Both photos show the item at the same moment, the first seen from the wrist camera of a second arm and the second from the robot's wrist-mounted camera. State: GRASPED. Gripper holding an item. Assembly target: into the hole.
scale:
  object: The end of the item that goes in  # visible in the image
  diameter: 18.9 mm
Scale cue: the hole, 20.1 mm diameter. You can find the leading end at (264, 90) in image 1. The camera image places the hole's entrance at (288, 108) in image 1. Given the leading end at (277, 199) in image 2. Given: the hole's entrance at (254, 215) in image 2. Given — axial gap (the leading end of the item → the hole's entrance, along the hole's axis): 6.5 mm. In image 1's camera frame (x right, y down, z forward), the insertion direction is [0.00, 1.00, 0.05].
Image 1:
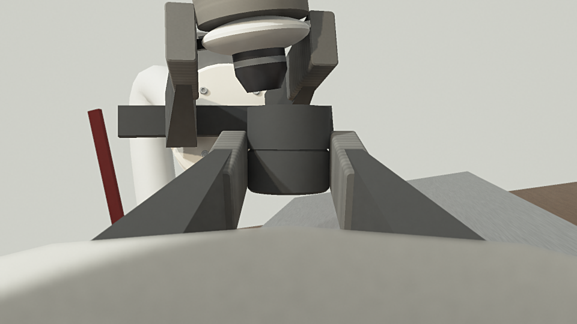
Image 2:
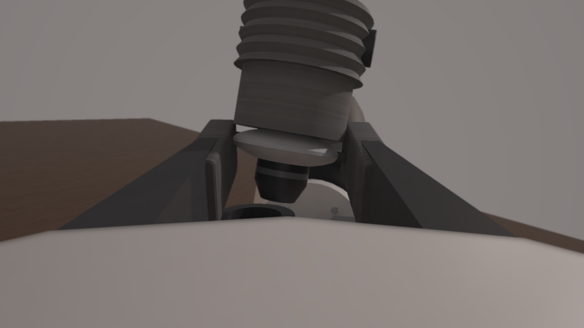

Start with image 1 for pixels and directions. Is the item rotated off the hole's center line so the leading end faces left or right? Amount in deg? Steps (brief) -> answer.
Leading end at (264, 90)
30 mm back along its center line: (251, 3)
If it were straight, that would be at (263, 6)
The difference has a component of 12.1 px left
At about 2.84 px/mm, that's 12.1 / 2.84 = 4.3 mm
Its rear end leans asin(4.3 / 30) = 8° that way, so its leading end points right
=> Right, 8°
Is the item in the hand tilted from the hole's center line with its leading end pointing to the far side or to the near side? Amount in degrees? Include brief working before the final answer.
Leading end at (264, 90)
30 mm back along its center line: (251, 3)
If it were straight, that would be at (263, 6)
The difference has a component of 4.7 px to the near side
At about 1.03 px/mm, that's 4.7 / 1.03 = 4.6 mm
Its rear end leans asin(4.6 / 30) = 9° that way, so its leading end points to the far side
=> Far side, 9°
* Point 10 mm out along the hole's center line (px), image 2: (253, 188)
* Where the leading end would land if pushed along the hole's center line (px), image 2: (277, 216)
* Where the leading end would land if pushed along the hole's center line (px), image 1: (264, 108)
